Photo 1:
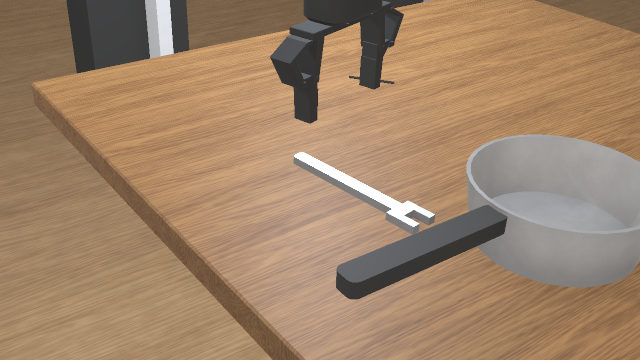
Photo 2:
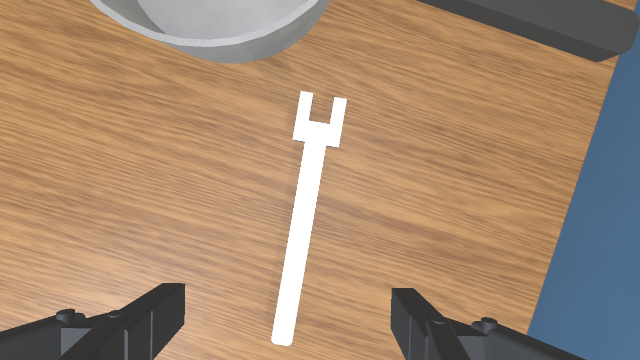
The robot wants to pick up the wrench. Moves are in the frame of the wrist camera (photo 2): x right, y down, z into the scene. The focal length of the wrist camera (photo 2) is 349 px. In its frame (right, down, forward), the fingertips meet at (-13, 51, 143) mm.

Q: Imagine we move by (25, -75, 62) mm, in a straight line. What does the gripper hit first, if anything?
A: Nothing
